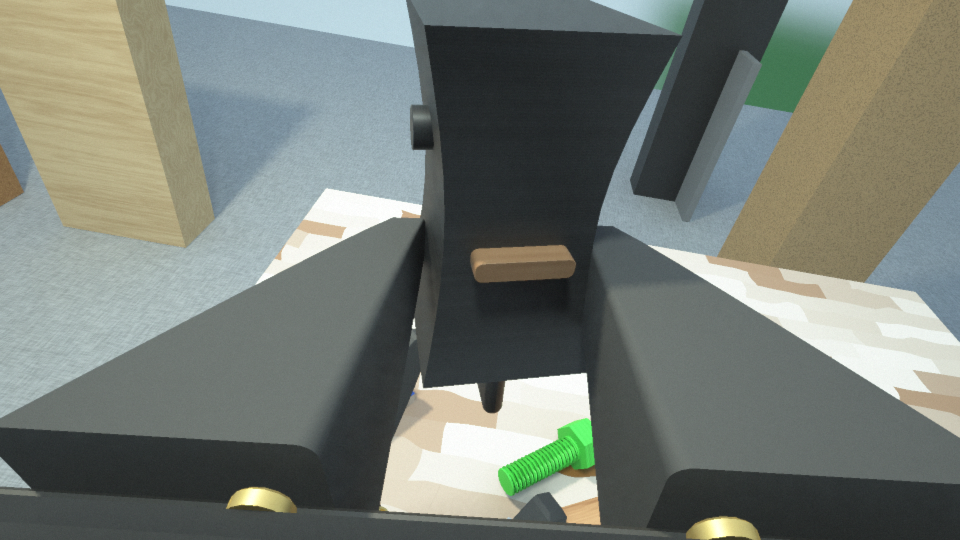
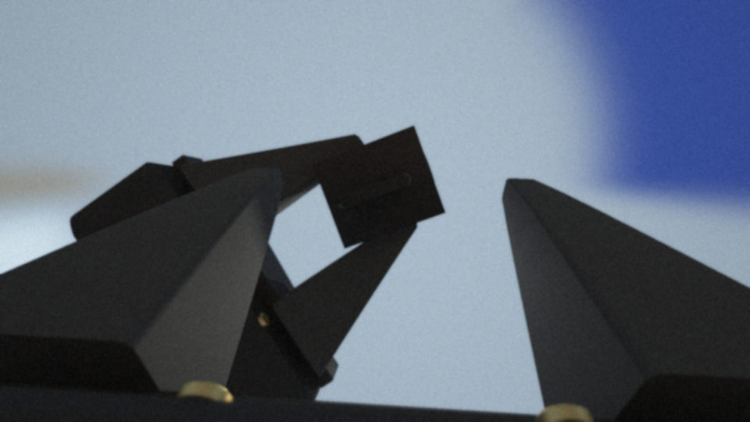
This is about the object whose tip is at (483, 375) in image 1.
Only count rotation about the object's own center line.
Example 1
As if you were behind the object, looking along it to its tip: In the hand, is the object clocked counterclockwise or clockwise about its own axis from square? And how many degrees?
counterclockwise, 14°
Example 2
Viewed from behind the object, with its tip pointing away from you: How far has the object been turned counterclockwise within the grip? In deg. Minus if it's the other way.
+14
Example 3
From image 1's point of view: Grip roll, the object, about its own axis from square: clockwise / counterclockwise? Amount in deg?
counterclockwise, 14°
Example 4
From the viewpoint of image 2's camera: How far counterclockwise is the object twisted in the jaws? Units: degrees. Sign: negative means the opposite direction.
-14
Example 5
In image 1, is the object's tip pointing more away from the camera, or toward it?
away
